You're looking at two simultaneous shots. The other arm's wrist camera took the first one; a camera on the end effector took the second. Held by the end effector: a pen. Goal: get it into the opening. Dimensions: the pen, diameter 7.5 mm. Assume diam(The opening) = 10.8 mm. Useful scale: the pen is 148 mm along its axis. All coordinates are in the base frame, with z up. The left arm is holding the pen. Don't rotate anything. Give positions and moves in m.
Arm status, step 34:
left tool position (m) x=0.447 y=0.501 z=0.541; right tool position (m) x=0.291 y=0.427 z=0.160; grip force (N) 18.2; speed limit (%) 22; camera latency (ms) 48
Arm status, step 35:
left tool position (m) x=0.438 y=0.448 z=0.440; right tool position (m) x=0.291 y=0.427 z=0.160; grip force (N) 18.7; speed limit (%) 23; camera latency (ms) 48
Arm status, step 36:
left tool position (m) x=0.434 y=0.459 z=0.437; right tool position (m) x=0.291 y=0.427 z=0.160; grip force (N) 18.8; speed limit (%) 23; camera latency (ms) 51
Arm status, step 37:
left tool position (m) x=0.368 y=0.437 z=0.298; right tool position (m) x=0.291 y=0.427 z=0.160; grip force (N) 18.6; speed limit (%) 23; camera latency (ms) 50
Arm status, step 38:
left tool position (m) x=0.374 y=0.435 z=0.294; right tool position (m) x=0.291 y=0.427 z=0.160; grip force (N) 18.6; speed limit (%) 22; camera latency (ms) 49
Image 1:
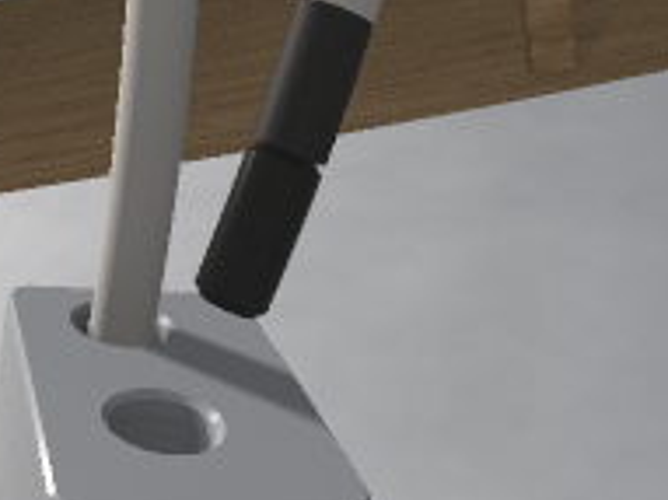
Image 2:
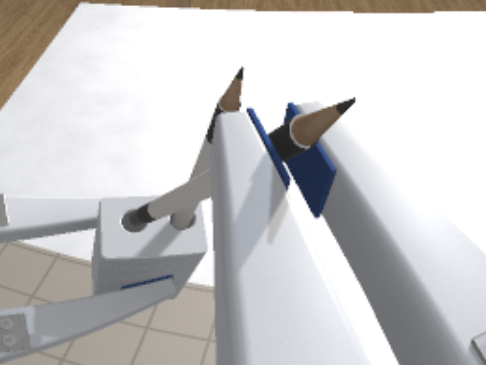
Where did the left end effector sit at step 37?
x=0.368 y=0.437 z=0.298
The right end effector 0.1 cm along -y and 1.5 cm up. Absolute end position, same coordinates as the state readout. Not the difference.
x=0.291 y=0.426 z=0.175
